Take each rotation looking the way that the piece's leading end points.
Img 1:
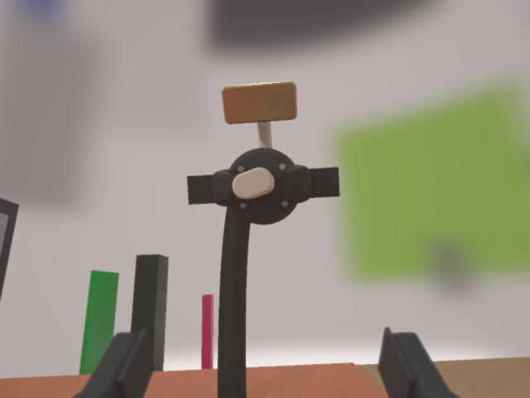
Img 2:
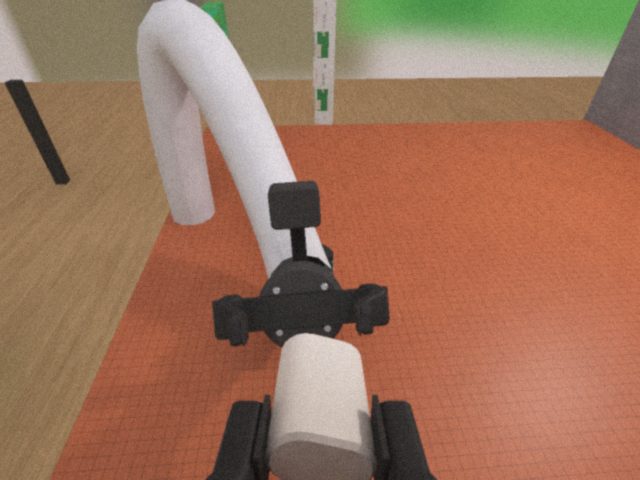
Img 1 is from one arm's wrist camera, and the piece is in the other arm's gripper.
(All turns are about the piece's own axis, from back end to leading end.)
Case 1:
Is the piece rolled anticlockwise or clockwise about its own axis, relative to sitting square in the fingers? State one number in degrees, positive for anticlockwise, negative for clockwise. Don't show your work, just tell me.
-16
